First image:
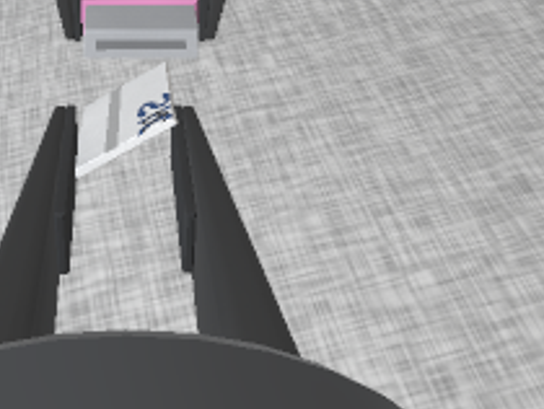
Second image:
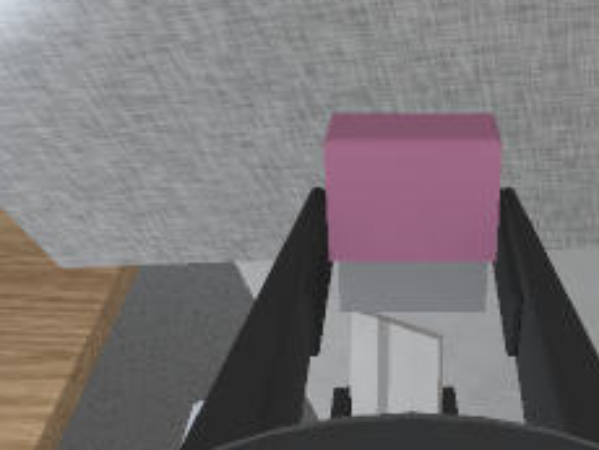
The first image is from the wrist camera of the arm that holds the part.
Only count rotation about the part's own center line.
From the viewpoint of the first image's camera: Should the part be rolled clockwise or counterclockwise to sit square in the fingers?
clockwise
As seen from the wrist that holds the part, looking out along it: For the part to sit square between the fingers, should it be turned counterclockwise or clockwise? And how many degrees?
clockwise, 30°
